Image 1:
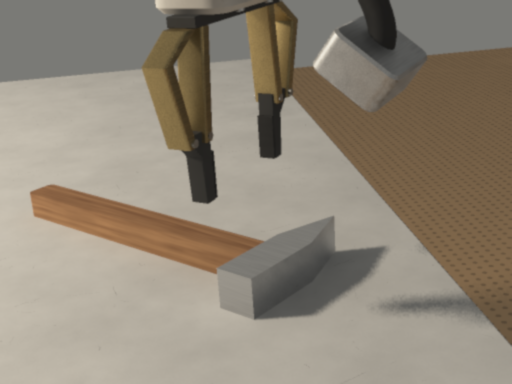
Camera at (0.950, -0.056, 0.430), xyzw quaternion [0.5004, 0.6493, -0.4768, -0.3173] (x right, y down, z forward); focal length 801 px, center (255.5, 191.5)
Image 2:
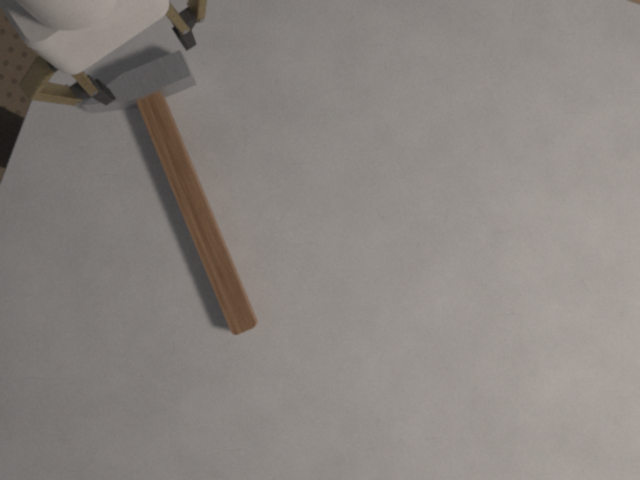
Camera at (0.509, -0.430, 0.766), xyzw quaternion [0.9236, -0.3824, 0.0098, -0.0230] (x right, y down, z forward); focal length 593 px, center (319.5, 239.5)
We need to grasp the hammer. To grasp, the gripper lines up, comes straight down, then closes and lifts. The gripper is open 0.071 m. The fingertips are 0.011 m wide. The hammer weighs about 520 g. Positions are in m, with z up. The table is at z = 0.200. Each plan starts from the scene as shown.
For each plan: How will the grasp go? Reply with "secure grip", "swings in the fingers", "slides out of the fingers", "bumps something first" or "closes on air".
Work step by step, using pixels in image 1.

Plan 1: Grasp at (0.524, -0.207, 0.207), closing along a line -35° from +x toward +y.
Open fingertips: (205, 297) and (296, 261)
Their height above the table: 0.007 m
Way in: a finger hits the hammer at (290, 231).
Answer: bumps something first

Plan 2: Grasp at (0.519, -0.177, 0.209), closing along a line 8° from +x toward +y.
Open fingertips: (293, 302) and (306, 251)
Their height above the table: 0.009 m
Way in: a finger hits the hammer at (312, 227).
Answer: bumps something first

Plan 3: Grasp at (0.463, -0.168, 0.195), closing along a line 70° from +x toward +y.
Open fingertips: (291, 248) and (380, 270)
Their height above the table: -0.005 m
Way in: a finger hits the table at (384, 261).
Answer: bumps something first

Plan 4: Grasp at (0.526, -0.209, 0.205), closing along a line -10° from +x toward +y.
Open fingertips: (220, 308) and (273, 260)
Their height above the table: 0.005 m
Way in: clear.
The fingers overlap it by 0.022 m from their tips.
Width at the pads: 0.060 m
Once gripped, the pads press on it about 10° from head-on.
Weight: about 520 g
Center of mass: (257, 261), 0.018 m horizontally from the middle of where it's gripped
The pads can hold that.
Answer: secure grip

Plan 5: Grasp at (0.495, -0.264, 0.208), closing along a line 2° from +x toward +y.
Open fingertips: (166, 274) and (202, 231)
Their height above the table: 0.008 m
Way in: clear.
The fingers overlap it by 0.012 m from their tips.
Width at the pads: 0.027 m
Once gripped, the pads press on it about 15° from head-on.
Weight: about 520 g
Center of mass: (257, 261), 0.063 m horizontally from the middle of where it's gripped
That's more twist than the pads can resist.
Answer: swings in the fingers

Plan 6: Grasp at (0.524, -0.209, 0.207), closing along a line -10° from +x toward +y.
Open fingertips: (221, 303) and (274, 255)
Their height above the table: 0.007 m
Way in: clear.
The fingers overlap it by 0.019 m from their tips.
Width at the pads: 0.059 m
Once gripped, the pads press on it about 10° from head-on.
Weight: about 520 g
Center of mass: (257, 261), 0.018 m horizontally from the middle of where it's gripped
The pads can hold that.
Answer: secure grip
